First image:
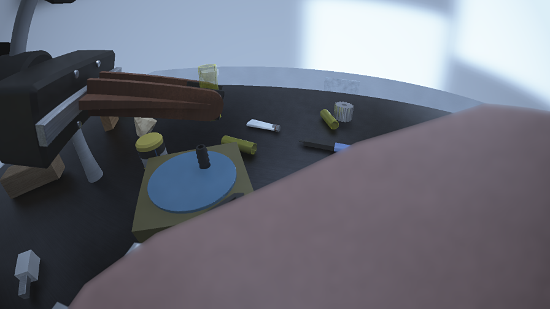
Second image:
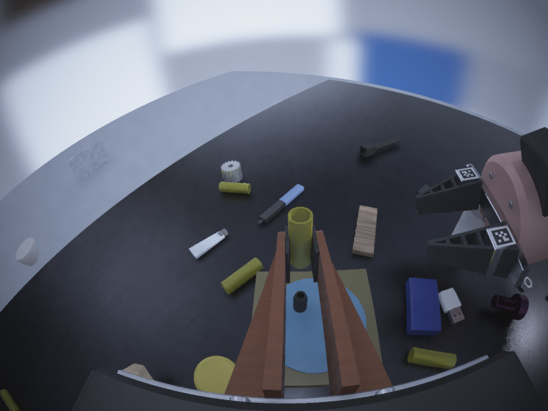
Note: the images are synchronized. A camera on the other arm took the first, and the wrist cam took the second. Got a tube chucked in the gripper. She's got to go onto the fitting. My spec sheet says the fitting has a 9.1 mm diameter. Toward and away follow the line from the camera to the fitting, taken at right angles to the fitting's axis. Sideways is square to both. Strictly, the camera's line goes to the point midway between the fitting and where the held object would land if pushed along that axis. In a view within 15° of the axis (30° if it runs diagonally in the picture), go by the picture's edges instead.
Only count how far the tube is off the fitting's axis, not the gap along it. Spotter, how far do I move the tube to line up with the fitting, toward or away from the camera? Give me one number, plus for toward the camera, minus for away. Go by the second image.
+12 mm
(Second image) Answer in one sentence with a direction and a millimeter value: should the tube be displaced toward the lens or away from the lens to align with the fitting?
It should be displaced 12 mm toward the lens.
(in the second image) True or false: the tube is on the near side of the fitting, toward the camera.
False
